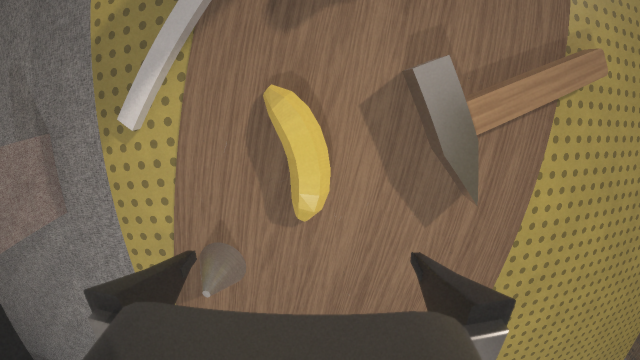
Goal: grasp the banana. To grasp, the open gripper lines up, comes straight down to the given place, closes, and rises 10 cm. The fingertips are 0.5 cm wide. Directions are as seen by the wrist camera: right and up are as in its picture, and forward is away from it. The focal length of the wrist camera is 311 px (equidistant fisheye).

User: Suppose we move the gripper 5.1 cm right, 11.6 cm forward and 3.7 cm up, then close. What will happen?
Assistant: A finger hits the banana on the way in.

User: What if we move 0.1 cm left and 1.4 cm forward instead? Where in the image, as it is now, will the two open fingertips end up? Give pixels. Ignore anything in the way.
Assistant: (204, 248) and (399, 249)

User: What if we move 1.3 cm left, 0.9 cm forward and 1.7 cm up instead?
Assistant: (178, 214) and (379, 216)

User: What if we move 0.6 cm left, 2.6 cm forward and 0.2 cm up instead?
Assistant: (203, 239) and (384, 241)

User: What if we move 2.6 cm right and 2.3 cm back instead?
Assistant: (237, 272) and (487, 265)
